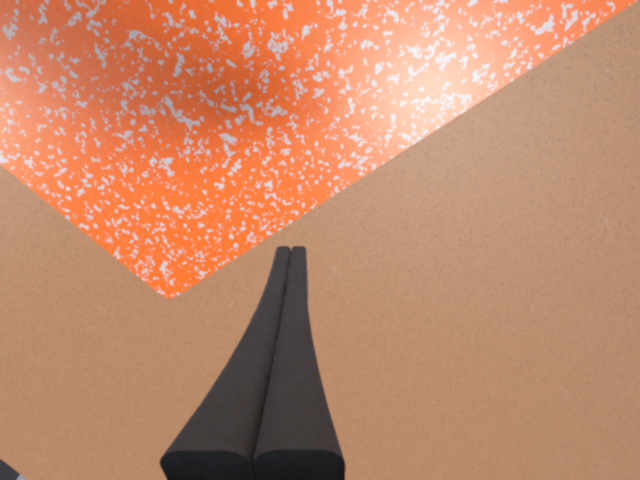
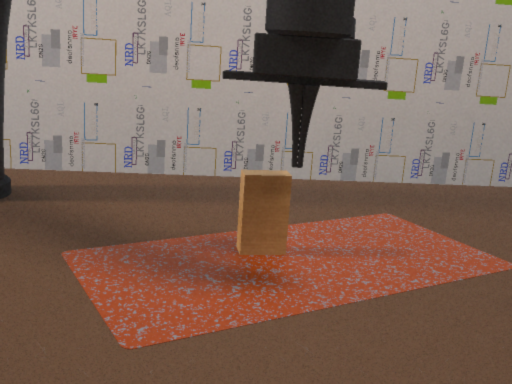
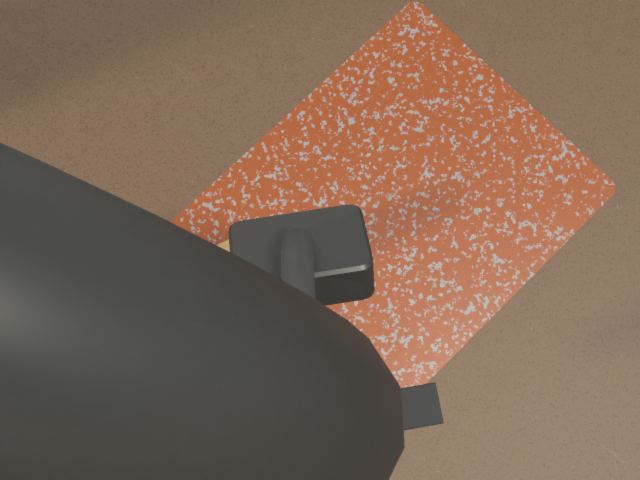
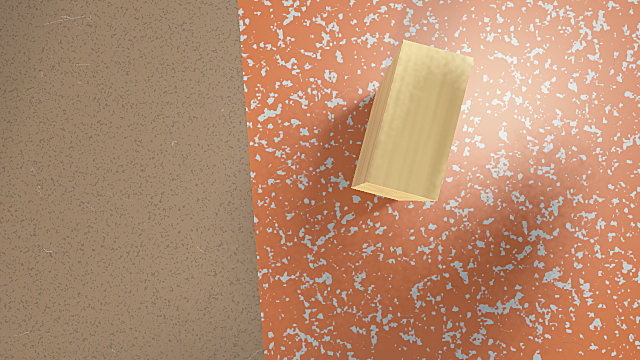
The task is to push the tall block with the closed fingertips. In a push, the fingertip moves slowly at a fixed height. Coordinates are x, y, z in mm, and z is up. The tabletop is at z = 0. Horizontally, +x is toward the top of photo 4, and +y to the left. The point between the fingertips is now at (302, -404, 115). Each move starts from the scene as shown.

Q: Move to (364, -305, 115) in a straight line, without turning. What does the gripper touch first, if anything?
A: Nothing

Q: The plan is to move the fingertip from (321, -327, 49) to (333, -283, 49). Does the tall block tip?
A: Yes

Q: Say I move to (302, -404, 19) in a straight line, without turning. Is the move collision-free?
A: Yes

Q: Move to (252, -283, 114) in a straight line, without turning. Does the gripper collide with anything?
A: No.
